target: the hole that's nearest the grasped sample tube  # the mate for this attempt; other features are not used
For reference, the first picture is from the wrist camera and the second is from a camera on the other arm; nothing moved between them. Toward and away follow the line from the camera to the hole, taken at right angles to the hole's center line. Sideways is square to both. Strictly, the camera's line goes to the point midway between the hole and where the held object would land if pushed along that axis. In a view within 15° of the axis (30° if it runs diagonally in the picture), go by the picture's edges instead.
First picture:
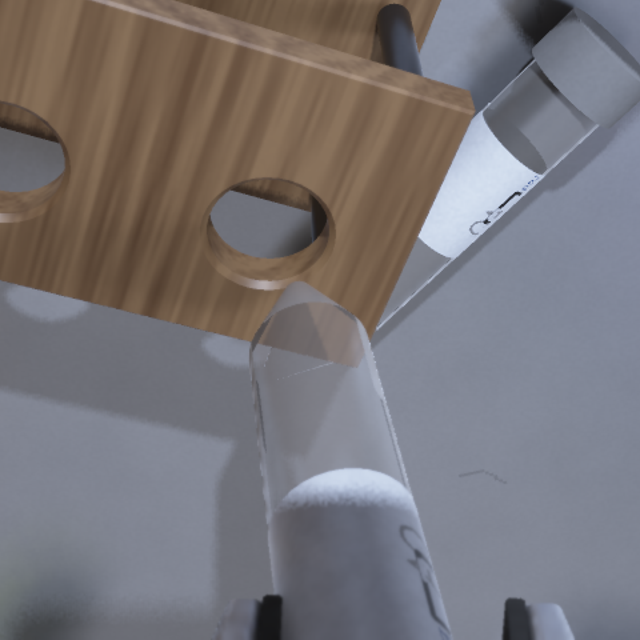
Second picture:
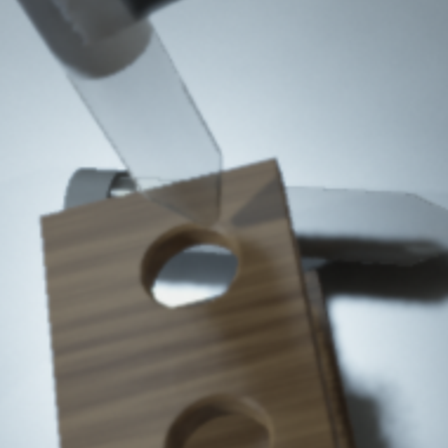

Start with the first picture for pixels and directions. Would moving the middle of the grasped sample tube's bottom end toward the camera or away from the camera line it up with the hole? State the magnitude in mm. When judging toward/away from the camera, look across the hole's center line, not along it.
Toward, 6.2 mm

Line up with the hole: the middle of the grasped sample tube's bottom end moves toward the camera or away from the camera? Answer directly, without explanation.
Toward

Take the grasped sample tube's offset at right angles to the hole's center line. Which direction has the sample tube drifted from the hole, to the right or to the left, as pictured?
It has drifted to the right.

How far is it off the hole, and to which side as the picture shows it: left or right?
3.8 mm to the right

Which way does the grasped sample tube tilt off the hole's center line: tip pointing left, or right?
Left

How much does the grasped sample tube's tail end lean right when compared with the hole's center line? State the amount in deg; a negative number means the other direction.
6

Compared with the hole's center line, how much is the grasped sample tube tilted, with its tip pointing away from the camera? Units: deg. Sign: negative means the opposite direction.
4

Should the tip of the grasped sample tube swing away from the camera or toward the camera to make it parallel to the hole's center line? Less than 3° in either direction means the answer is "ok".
Toward
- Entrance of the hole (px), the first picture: (268, 235)
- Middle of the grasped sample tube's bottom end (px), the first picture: (297, 292)
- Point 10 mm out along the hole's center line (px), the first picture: (266, 284)
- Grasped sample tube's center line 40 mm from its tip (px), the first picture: (344, 533)
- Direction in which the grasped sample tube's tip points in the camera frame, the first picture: [-0.16, -0.42, 0.89]
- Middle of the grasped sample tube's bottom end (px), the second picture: (209, 218)
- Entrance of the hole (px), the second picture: (190, 264)
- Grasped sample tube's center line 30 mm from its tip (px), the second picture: (132, 89)
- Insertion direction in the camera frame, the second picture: [0.10, 0.50, 0.86]
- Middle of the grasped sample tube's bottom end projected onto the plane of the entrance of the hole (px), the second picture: (215, 230)
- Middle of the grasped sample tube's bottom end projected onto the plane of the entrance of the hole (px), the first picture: (297, 276)

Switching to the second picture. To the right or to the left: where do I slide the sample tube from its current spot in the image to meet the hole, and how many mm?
To the left, 5.9 mm
